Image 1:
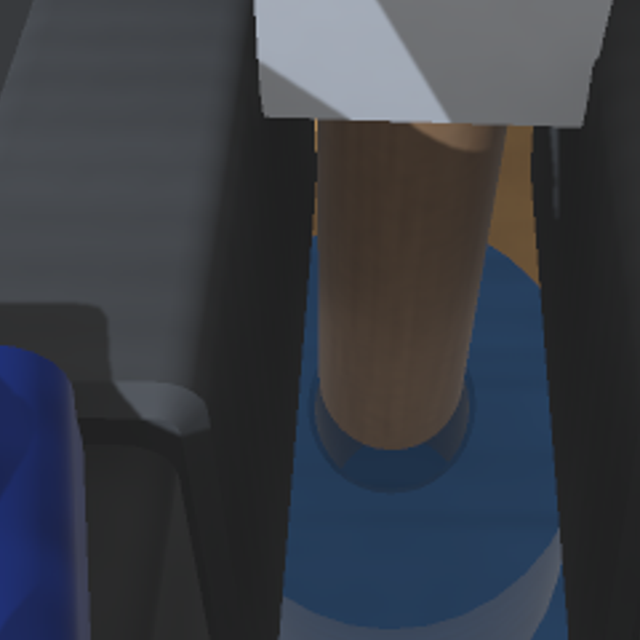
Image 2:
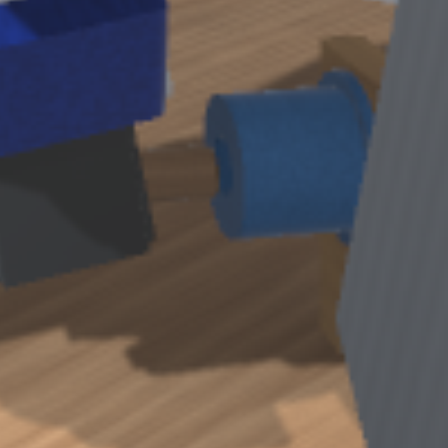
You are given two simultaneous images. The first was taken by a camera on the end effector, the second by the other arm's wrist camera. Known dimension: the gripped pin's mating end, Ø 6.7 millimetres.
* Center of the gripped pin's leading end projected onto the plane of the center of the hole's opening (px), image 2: (223, 171)
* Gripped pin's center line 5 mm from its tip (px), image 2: (175, 174)
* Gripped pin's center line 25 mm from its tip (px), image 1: (415, 74)

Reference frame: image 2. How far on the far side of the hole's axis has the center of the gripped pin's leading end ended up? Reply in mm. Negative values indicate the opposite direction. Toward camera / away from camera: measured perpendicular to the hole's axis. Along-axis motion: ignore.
0
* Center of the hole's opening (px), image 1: (391, 401)
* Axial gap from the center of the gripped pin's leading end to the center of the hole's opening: 1 mm
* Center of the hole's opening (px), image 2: (223, 166)
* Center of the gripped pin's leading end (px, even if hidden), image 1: (390, 377)
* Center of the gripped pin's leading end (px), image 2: (214, 172)

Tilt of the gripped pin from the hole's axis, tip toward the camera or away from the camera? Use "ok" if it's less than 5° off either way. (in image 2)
ok

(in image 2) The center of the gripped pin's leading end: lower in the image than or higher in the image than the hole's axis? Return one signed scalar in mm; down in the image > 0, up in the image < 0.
+1

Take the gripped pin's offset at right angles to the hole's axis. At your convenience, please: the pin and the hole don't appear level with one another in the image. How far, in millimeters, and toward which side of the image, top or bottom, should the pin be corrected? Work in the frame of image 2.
Toward the top, 1 mm
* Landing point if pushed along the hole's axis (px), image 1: (391, 388)
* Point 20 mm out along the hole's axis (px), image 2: (69, 177)
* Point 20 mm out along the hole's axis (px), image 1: (382, 186)

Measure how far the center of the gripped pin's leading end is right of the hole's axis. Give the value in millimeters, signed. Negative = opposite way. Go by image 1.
0
